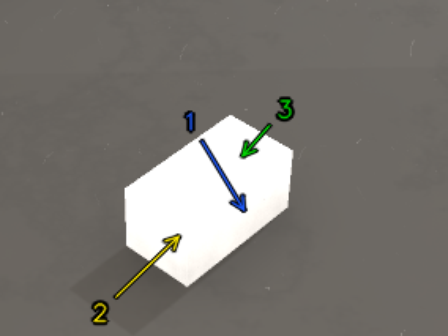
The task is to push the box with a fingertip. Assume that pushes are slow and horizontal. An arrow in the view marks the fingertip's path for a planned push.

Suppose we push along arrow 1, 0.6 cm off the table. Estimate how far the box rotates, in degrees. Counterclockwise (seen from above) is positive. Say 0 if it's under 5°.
-40
